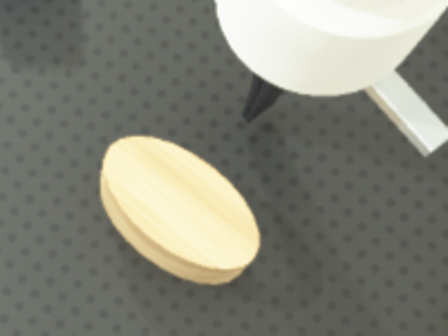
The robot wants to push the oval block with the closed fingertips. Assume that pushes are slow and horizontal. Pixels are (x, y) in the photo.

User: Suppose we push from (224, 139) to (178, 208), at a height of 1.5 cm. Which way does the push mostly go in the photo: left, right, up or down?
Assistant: down

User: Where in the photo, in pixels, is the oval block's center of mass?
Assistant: (175, 211)

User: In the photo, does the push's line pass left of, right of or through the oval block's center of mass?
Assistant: Through it

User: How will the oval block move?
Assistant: It slides along with almost no turn.
